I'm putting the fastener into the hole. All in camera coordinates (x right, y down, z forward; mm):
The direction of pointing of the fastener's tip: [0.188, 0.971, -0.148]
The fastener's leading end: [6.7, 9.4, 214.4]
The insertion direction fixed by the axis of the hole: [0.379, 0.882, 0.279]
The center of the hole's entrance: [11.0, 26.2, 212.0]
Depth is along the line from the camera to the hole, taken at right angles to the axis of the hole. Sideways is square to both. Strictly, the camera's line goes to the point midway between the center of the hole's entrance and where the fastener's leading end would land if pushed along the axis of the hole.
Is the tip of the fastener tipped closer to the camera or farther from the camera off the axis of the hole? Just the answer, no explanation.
Closer
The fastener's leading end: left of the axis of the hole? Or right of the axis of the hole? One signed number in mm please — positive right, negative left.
2.7
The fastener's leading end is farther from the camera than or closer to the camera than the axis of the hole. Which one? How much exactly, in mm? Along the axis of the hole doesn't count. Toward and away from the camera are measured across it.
7.1 mm farther
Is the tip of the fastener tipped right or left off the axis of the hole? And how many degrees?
12 degrees left
